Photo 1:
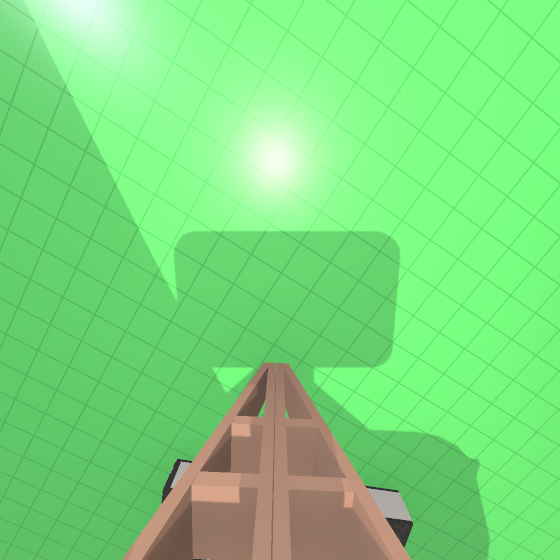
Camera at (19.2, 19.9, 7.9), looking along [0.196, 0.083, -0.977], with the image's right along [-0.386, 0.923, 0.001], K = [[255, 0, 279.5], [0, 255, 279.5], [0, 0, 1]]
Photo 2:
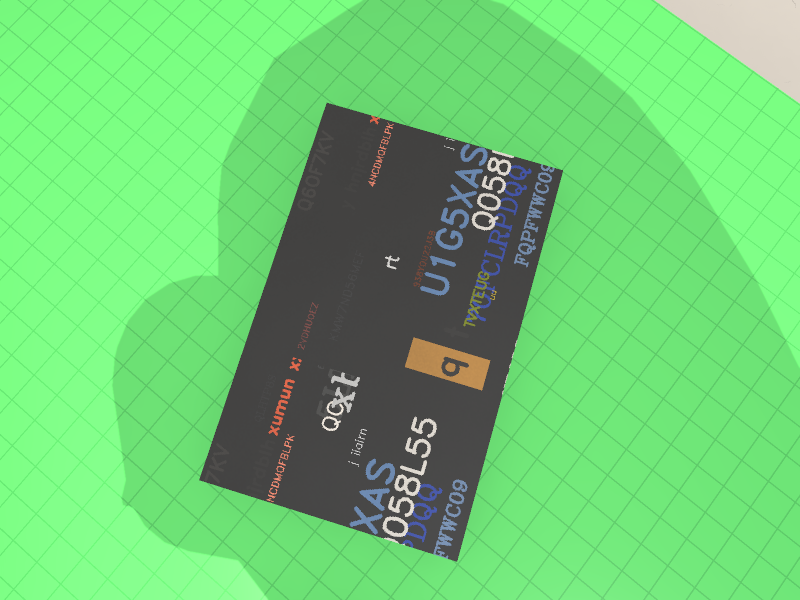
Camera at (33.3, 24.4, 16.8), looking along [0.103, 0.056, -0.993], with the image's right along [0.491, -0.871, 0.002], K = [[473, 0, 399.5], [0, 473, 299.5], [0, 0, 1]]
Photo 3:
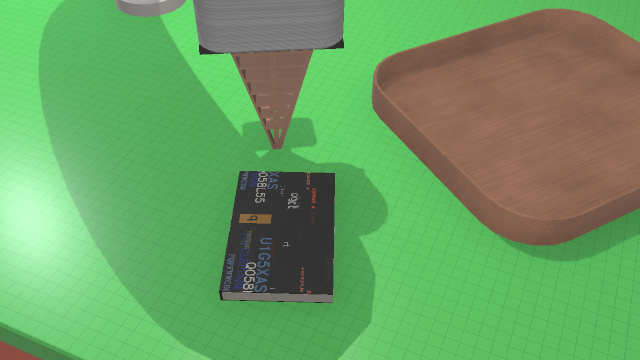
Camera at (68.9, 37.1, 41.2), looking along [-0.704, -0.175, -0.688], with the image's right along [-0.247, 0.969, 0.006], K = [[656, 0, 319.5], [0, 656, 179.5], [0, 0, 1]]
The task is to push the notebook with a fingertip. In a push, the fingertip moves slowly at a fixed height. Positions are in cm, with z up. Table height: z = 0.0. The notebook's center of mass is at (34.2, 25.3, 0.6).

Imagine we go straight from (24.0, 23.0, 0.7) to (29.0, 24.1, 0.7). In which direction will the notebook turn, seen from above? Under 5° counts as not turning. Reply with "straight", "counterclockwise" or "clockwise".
straight
